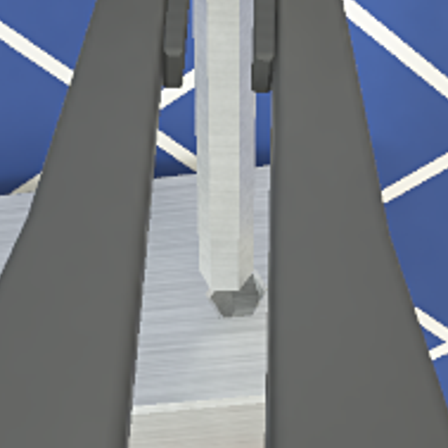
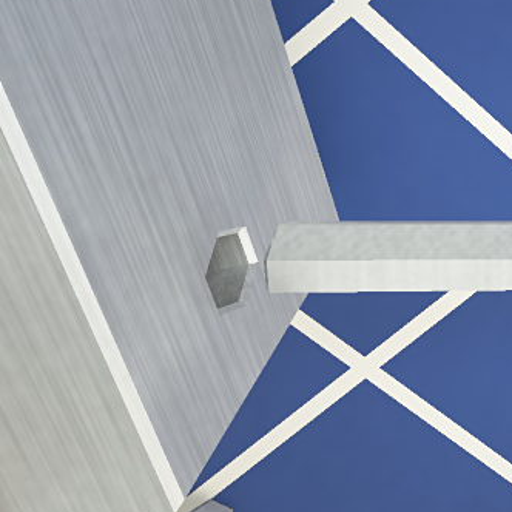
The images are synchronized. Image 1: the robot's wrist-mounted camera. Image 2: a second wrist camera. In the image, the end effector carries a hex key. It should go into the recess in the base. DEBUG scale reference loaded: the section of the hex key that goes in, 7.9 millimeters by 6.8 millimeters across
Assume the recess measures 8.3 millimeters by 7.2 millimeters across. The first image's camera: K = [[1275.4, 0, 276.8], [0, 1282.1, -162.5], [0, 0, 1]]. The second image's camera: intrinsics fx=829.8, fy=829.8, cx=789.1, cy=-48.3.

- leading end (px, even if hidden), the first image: [226, 272]
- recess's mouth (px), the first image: [236, 291]
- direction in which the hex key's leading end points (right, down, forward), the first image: [-0.02, 0.81, 0.58]
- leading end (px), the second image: [277, 255]
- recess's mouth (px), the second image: [232, 269]
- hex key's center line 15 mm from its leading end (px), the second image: [425, 255]
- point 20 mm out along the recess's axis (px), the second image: [425, 239]
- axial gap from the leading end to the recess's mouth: 4.6 mm
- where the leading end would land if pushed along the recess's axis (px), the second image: [232, 262]
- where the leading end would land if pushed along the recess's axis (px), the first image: [232, 291]

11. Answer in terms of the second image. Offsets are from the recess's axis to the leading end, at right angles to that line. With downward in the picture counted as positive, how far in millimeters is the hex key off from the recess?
-0.7 mm

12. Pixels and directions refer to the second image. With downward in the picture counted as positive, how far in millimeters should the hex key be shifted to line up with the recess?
+0.7 mm

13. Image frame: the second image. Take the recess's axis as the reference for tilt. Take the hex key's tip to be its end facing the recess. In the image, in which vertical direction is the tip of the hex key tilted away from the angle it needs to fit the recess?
Up

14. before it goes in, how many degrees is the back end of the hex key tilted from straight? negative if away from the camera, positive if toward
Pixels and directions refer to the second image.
-7.1°

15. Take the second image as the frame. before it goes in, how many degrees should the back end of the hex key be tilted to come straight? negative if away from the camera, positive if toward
+7.1°

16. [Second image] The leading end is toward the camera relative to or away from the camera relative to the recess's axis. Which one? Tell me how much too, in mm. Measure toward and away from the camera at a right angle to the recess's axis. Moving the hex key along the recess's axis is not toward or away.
0.2 mm toward

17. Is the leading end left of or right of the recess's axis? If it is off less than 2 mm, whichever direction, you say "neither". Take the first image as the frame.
neither

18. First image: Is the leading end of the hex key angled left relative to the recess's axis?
yes

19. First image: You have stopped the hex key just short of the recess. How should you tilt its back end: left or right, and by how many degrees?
Left, 11.1°
